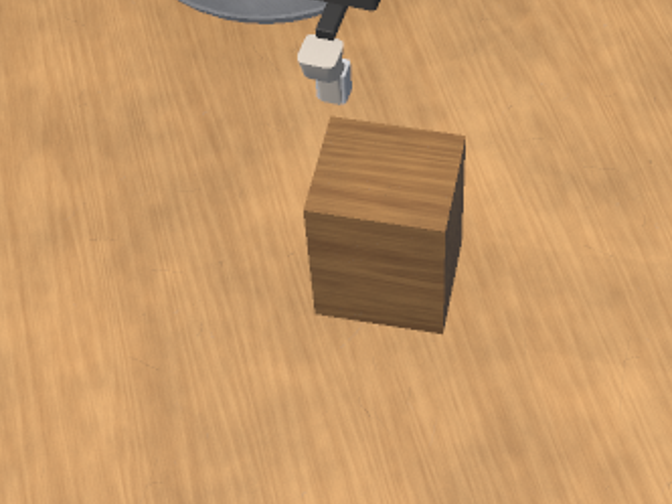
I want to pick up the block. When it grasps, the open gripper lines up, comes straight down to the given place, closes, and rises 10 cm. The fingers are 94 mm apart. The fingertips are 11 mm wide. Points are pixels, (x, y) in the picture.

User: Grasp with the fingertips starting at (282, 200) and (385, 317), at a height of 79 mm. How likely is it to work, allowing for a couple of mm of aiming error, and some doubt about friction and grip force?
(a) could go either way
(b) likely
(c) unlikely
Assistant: c
